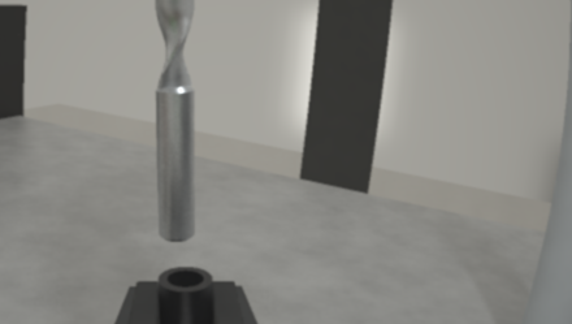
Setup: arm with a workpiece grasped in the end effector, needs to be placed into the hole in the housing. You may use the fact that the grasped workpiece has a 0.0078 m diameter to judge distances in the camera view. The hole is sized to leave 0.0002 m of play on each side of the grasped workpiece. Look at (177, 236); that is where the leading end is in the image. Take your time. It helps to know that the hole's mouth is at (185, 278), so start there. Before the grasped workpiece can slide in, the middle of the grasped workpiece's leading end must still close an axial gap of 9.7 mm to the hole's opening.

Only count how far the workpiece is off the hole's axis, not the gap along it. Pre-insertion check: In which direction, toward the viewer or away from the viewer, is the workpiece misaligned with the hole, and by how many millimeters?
Away from the viewer, 1.1 mm
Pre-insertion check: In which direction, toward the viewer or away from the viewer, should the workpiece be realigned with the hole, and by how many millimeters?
Toward the viewer, 1.1 mm
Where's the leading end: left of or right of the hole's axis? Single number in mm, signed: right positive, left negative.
-1.7
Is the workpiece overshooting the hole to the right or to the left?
left
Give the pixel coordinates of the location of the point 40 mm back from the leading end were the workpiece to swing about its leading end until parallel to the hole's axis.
(176, 48)
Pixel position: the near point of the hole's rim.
(185, 287)
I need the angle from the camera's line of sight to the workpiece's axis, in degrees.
67 degrees
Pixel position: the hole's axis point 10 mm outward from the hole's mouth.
(185, 237)
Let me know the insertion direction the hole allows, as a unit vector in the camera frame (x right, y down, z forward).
[-0.02, 0.97, 0.24]
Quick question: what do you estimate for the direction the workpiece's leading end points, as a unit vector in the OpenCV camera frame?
[-0.01, 0.97, 0.24]
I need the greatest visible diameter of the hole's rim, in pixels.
37 px
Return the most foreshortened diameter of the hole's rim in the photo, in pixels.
17 px
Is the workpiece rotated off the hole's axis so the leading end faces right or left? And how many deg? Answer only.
0 degrees
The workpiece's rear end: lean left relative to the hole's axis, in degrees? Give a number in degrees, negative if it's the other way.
0
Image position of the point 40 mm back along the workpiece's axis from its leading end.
(174, 48)
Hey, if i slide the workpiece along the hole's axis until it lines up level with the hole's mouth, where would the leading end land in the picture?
(177, 276)
